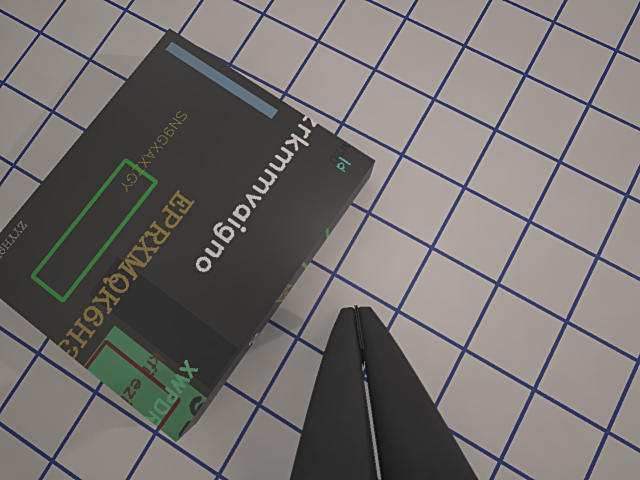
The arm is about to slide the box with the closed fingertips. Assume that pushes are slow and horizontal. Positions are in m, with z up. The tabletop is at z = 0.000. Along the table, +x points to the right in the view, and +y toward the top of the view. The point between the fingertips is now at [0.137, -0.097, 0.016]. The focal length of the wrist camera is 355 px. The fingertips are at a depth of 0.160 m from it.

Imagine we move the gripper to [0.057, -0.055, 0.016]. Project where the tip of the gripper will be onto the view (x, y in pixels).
[185, 224]

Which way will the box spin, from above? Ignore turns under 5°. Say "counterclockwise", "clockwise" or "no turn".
no turn

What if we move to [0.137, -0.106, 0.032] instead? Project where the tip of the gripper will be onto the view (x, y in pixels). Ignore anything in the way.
[359, 338]

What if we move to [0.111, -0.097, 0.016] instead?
[296, 313]

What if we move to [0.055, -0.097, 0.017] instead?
[174, 313]

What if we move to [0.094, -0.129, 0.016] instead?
[259, 388]

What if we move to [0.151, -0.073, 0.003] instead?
[380, 263]

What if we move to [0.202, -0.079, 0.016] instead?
[498, 273]

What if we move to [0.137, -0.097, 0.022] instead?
[356, 314]
